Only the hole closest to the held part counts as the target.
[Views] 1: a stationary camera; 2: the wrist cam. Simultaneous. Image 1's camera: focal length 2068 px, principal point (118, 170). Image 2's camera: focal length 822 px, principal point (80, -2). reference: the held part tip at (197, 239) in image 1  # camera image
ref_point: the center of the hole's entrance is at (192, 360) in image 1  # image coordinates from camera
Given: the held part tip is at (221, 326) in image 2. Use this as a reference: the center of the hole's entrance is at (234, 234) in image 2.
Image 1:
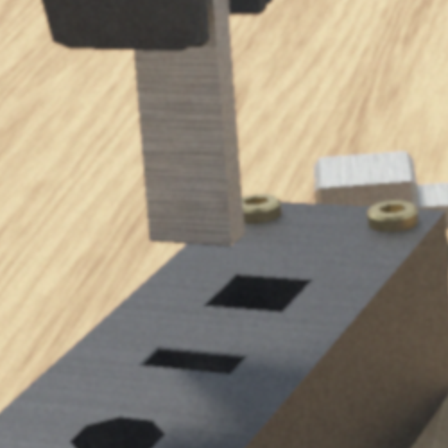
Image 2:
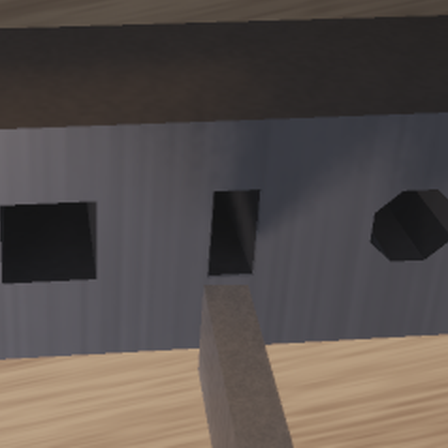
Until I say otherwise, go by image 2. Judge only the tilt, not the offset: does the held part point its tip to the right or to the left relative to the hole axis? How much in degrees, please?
right, 4°
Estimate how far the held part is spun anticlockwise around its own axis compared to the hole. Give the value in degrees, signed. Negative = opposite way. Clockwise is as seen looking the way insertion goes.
0
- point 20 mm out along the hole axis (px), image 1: (175, 197)
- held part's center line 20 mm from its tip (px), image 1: (183, 69)
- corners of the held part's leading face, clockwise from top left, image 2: (203, 283), (247, 282), (239, 367), (197, 367)
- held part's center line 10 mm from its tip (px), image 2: (242, 416)
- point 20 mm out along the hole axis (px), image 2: (290, 381)
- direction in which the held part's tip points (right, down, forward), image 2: [-0.01, -0.38, 0.93]
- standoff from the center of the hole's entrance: 0.013 m
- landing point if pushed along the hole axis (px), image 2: (193, 236)
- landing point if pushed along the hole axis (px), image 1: (208, 344)
